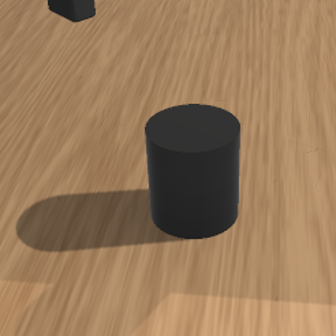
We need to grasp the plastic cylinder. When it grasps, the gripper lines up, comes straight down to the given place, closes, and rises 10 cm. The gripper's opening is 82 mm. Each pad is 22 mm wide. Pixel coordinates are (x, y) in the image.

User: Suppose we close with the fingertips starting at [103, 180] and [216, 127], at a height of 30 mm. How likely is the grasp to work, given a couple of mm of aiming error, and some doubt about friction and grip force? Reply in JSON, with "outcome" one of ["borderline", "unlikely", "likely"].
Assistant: {"outcome": "borderline"}
